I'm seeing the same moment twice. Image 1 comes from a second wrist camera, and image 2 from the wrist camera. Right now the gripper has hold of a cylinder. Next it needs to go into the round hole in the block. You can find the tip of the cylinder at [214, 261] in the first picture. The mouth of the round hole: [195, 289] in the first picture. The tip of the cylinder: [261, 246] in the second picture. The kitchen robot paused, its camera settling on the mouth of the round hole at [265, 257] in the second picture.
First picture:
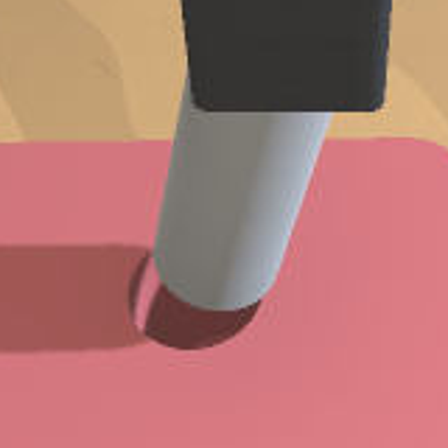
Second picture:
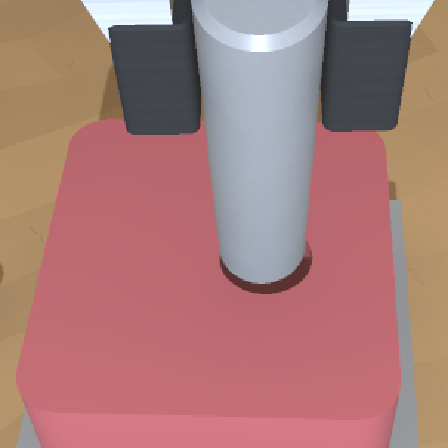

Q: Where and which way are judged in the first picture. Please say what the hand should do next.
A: Tilt the cylinder's rear end 16 degrees left and 5 degrees farther from the camera, pivoting on its tip. Shift the cylinder 3.9 mm left and 2.0 mm farther from the camera. Then guide it straight in.
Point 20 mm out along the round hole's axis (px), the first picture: [171, 214]
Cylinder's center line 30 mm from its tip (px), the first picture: [248, 135]
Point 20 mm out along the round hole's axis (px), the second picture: [265, 194]
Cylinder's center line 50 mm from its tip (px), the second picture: [260, 121]
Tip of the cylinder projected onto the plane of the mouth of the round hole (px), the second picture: [262, 272]
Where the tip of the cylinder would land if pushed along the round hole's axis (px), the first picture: [223, 293]
